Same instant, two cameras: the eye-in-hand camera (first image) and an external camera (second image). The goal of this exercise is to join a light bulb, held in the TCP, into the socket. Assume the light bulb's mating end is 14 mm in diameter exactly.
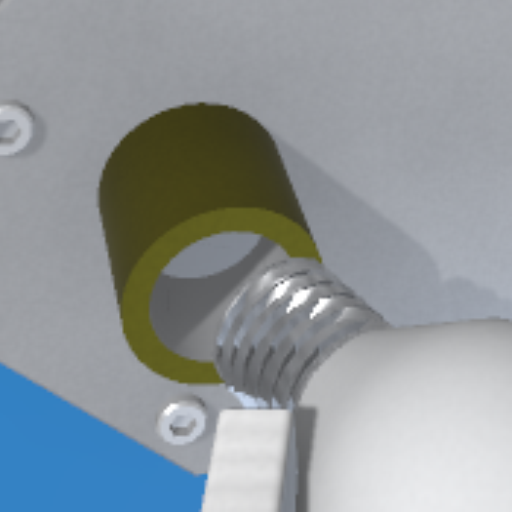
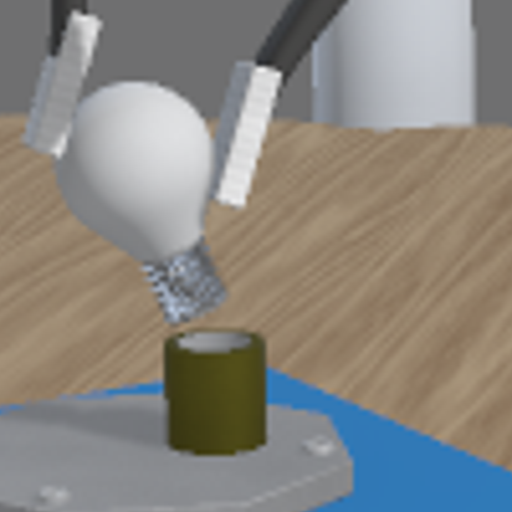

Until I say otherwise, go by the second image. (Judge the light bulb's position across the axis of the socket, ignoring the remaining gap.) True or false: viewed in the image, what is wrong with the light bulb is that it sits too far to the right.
False

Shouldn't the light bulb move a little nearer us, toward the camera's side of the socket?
No

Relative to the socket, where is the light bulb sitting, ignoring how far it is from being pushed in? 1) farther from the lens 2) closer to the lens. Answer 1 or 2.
2

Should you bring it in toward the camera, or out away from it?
Out away from it

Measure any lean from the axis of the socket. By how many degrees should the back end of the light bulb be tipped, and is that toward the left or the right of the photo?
21°, toward the right.

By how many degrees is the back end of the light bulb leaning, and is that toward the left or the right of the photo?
21°, toward the left.

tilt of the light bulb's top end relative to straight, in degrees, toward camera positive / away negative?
+2°

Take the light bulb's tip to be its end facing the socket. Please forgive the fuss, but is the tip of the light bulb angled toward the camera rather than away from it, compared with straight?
No
